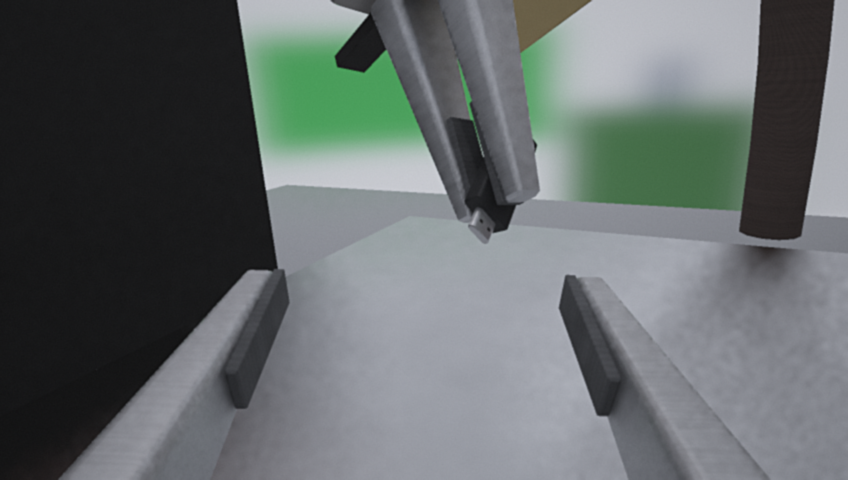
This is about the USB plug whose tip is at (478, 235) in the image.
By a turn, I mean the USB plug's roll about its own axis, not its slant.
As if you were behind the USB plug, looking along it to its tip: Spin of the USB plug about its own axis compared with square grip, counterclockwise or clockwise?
counterclockwise
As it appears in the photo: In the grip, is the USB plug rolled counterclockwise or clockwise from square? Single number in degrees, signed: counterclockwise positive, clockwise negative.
-8
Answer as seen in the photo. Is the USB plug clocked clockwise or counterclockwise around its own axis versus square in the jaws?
clockwise
